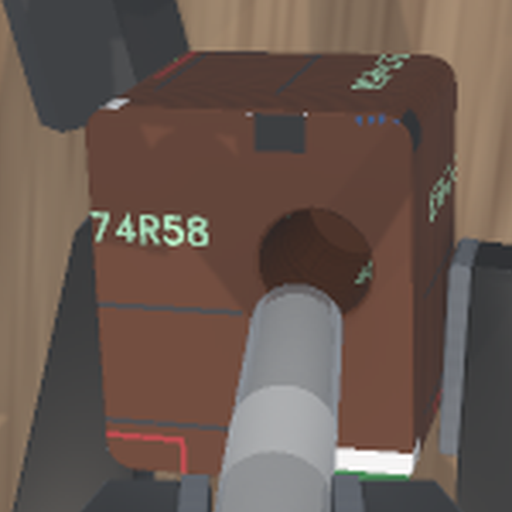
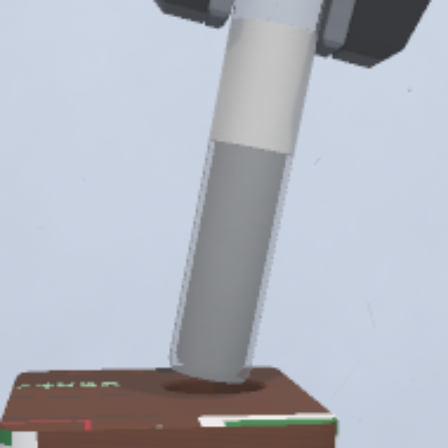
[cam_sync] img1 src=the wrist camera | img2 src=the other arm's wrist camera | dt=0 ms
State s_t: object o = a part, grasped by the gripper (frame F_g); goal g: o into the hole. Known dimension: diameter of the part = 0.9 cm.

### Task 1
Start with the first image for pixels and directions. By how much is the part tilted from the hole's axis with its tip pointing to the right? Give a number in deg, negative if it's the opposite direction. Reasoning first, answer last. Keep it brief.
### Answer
Tip at (297, 323)
30 mm back along its center line: (279, 465)
If it were straight, that would be at (210, 450)
The difference has a component of 68.1 px to the right
At about 11.89 px/mm, that's 68.1 / 11.89 = 5.7 mm
Its tail end leans asin(5.7 / 30) = 11° that way, so its tip points to the left
Final answer: -11
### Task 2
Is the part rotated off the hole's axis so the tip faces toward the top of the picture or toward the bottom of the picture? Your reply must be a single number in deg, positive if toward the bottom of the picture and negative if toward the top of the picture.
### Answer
-2
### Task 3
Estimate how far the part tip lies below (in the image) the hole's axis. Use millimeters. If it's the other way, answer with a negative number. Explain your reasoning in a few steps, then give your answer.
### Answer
Tip at (297, 323), hole at (313, 267)
Gap along the axis ≈ 2.1 mm
Pushed straight in, it lands at (302, 315)
Its miss has a component of 49.9 px toward the bottom of the picture
Scale that way ≈ 9.56 px/mm
Offset = 49.9 / 9.56 = 5.2 mm
Final answer: 5.2
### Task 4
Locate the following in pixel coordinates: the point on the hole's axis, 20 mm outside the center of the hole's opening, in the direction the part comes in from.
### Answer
(261, 339)
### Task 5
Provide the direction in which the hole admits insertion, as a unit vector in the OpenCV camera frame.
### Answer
[0.26, -0.34, 0.90]
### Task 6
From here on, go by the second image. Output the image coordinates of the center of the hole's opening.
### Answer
(213, 385)
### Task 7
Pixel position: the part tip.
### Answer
(207, 373)
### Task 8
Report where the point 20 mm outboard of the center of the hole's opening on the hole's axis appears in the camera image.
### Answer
(213, 207)
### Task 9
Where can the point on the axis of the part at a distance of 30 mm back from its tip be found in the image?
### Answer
(261, 93)
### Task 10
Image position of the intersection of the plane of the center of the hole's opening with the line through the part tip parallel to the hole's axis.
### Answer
(207, 393)
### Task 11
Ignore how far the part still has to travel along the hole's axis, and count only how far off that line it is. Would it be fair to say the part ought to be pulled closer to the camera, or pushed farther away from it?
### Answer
pushed
